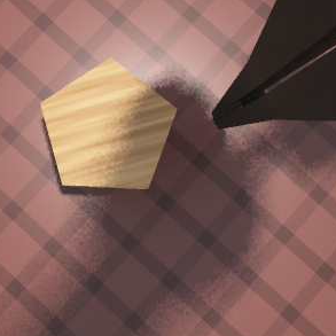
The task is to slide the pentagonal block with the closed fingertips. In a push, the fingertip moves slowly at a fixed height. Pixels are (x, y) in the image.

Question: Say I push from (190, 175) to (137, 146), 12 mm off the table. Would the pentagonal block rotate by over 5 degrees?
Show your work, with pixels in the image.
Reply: In the image, it goes mostly left.
The center of mass is at (107, 131).
The push's line passes through the center of mass.
Pushing left, through the center of mass, slides it with almost no turn.
Answer: No
